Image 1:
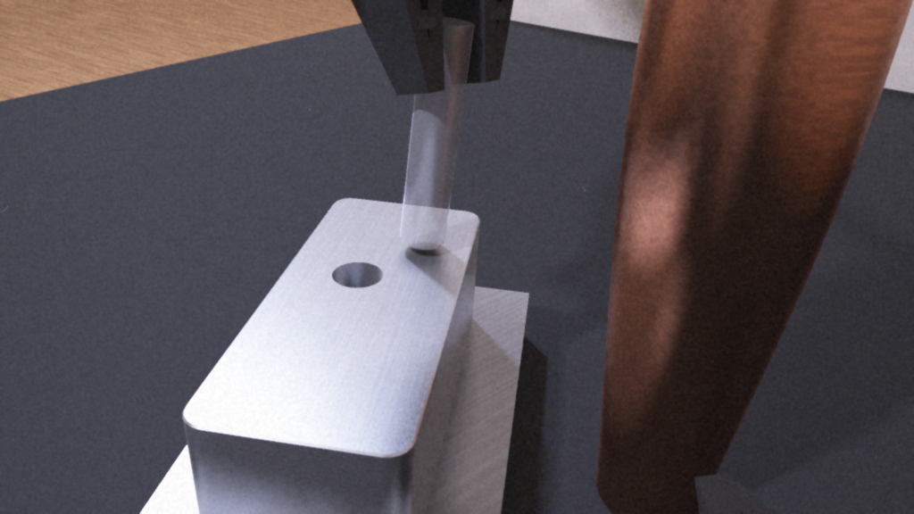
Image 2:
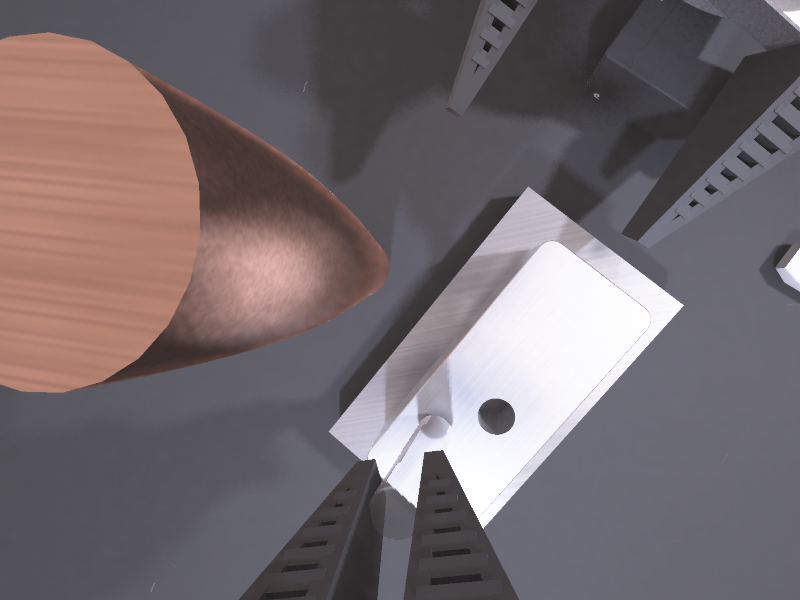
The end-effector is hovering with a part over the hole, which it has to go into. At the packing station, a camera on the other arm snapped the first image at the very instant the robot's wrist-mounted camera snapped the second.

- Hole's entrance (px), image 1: x=357, y=274
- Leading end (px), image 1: x=422, y=240
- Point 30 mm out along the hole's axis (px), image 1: x=355, y=150
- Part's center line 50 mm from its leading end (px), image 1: x=447, y=29
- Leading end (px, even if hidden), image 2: x=435, y=431
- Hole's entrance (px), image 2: x=496, y=416
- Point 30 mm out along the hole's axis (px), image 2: x=504, y=451
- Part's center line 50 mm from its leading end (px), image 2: x=396, y=509
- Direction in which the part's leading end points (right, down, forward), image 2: [0.24, -0.04, 0.97]
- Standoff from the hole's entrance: 2.2 mm
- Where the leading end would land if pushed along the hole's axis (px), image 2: x=435, y=429
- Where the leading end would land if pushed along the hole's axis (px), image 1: x=421, y=248
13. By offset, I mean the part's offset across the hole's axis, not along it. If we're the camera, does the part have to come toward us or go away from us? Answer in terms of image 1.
toward us
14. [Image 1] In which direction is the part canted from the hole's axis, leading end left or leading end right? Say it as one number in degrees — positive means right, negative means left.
-5
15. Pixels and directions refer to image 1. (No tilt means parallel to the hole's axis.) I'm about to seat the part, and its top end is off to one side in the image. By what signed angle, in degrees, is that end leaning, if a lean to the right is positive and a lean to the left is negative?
5°
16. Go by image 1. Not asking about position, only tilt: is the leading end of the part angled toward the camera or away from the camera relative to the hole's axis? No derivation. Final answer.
Toward
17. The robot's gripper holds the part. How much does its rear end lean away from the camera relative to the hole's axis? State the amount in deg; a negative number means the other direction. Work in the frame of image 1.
3
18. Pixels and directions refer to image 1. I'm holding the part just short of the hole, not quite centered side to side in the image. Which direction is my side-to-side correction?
Leftward.
